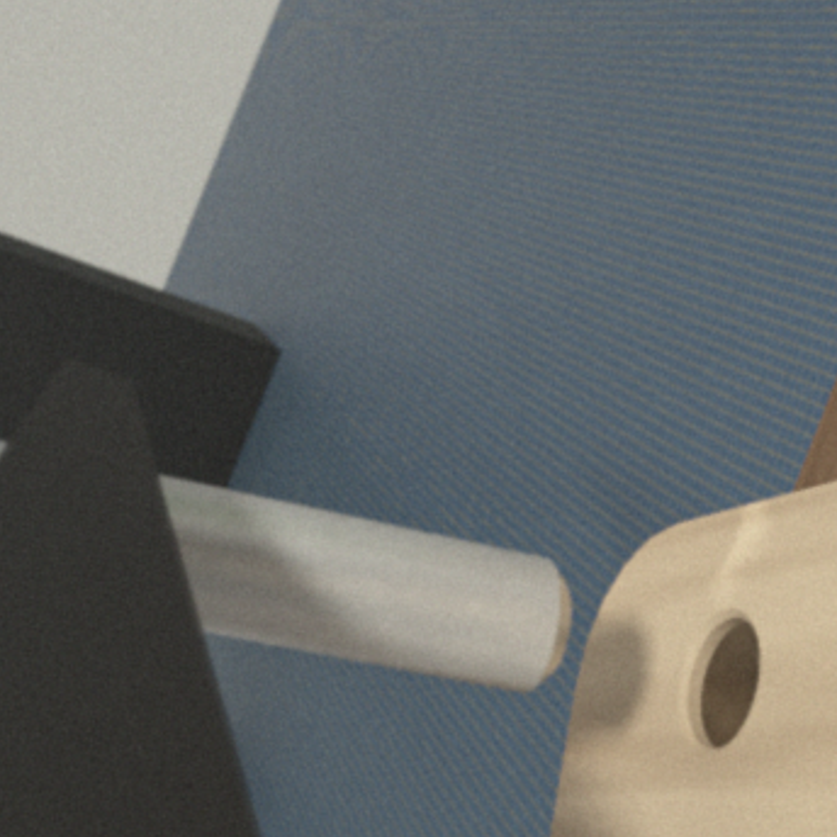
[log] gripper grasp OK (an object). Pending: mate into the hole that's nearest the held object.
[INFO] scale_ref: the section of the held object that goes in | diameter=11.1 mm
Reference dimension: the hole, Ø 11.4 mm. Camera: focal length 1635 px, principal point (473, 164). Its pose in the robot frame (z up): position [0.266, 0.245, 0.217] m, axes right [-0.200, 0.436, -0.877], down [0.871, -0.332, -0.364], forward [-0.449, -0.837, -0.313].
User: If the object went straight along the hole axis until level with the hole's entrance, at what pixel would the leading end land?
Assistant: (717, 681)

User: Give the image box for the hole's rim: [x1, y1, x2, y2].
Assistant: [681, 615, 756, 746]

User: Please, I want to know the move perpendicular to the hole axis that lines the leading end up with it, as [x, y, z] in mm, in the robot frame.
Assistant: [-0.1, 0.0, 0.0]

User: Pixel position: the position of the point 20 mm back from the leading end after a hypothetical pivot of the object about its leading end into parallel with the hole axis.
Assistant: (340, 561)

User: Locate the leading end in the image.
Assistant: (553, 628)

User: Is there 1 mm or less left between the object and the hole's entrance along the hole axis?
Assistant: No

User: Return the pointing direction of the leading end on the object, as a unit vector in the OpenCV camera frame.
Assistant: [0.94, 0.26, 0.24]

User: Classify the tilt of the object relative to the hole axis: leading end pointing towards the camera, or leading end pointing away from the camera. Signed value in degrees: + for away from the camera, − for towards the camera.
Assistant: -6

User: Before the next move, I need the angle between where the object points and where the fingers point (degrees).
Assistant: 88

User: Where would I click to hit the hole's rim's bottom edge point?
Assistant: (701, 745)

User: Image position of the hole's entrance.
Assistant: (717, 680)

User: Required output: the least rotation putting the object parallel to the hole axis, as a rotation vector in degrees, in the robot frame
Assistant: [-7, -4, 0]

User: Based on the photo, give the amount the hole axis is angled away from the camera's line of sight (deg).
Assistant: 58

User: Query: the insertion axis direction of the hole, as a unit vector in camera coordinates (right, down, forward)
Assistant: [0.88, 0.36, 0.31]

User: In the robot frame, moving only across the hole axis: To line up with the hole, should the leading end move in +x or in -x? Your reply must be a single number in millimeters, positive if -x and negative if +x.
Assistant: 0.1

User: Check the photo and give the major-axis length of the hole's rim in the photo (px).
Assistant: 133

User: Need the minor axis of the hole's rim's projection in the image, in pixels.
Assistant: 70

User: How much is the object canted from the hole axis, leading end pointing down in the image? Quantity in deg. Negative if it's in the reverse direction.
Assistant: -6

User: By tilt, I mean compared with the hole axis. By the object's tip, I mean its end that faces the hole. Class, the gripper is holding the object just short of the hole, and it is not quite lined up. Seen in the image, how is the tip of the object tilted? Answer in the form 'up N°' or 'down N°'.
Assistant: up 6°

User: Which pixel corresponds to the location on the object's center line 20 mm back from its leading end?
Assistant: (327, 582)

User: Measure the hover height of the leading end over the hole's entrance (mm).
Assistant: 16.8
